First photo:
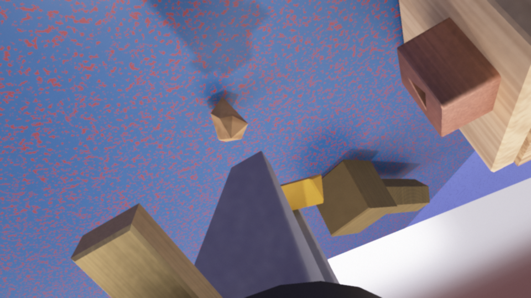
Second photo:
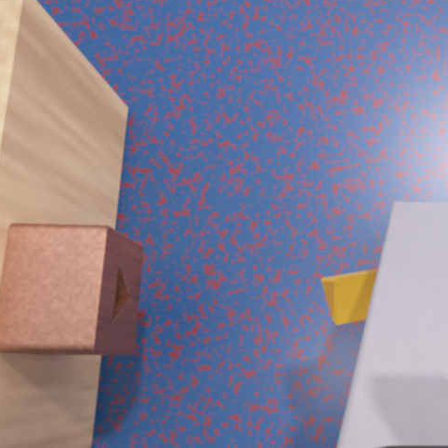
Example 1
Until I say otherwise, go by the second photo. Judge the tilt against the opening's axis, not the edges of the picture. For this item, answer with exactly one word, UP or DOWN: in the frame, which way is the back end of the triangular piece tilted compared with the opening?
UP
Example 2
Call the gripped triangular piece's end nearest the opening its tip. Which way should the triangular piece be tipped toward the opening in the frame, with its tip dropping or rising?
rising
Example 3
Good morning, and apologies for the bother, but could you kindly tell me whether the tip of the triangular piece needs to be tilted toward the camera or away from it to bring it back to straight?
Away
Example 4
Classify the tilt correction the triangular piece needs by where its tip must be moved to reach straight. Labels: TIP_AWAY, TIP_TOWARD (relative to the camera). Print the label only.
TIP_AWAY
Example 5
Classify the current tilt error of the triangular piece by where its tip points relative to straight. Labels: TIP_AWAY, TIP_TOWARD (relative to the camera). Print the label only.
TIP_TOWARD
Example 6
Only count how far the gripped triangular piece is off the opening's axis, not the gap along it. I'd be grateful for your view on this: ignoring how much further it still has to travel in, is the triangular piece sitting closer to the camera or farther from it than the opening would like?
closer
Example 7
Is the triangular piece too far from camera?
No
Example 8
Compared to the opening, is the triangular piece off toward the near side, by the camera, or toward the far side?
Toward the near side, 11.9 mm.
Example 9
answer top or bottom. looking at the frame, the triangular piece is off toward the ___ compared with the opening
top
